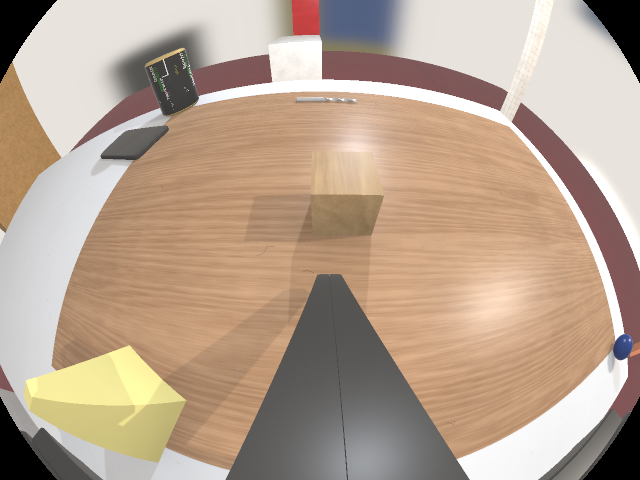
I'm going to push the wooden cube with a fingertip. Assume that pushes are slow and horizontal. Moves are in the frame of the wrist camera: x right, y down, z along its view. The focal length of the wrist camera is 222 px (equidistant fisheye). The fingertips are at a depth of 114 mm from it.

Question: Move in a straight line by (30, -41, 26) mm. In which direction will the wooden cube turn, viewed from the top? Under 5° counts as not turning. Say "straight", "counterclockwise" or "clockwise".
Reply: counterclockwise

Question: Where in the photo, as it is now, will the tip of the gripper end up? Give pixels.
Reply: (373, 206)

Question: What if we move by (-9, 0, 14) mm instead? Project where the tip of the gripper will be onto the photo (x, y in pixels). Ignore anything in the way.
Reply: (312, 273)

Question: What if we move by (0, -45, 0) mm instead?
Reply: (329, 190)

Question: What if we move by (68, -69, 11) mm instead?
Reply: (432, 163)
